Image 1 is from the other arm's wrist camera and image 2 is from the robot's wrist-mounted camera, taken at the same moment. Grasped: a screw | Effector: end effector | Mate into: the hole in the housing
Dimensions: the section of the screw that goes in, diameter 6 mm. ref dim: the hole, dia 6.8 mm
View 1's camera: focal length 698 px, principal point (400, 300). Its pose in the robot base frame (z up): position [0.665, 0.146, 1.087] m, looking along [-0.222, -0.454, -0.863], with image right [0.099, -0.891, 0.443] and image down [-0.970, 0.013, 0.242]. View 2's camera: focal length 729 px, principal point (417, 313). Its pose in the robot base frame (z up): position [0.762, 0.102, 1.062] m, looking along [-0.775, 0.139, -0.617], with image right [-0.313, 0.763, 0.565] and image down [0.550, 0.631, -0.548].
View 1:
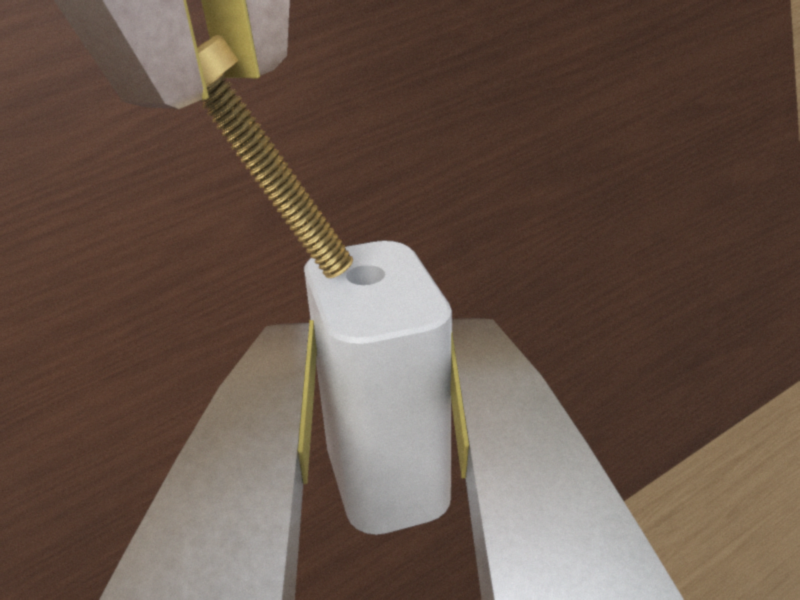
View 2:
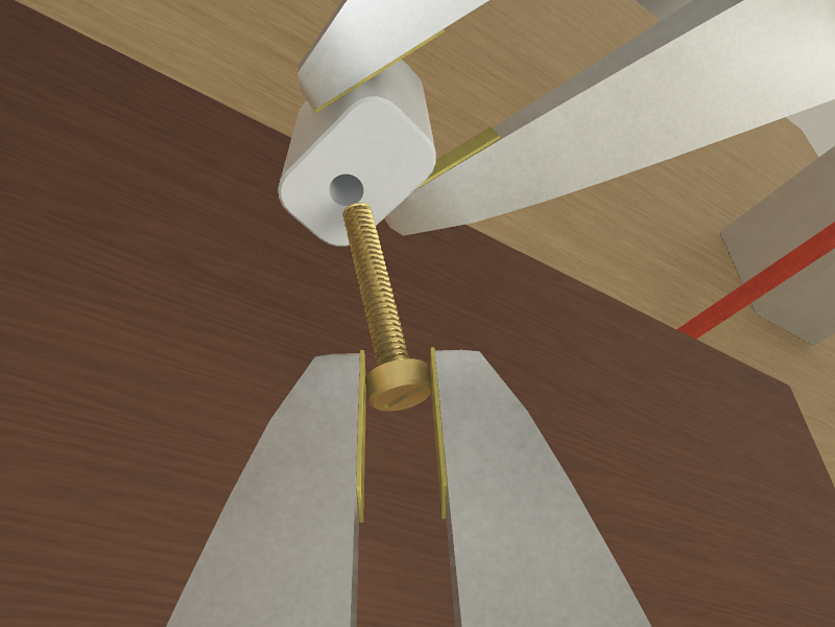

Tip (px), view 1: (339, 268)
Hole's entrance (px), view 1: (365, 275)
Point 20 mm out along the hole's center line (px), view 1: (357, 166)
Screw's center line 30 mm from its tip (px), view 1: (234, 119)
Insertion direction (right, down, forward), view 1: [0.04, 0.84, 0.54]
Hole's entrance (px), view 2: (346, 190)
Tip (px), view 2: (356, 211)
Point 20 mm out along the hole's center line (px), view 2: (342, 236)
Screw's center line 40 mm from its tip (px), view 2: (400, 391)
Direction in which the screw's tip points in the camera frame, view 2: [-0.23, -0.84, 0.49]
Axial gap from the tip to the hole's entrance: 1.4 mm
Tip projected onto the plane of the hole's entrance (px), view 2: (357, 208)
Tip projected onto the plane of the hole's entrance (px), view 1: (340, 275)

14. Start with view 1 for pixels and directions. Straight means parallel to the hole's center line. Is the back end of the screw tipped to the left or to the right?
left

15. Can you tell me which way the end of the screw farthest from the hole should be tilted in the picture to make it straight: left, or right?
Right

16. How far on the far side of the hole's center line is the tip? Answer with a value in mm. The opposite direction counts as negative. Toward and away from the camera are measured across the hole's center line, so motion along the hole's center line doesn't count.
0.6

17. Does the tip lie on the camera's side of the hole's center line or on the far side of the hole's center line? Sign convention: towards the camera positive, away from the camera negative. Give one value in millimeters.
-0.6

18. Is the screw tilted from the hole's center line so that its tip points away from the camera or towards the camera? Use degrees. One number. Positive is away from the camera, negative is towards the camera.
-6

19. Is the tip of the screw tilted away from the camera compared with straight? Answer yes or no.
no
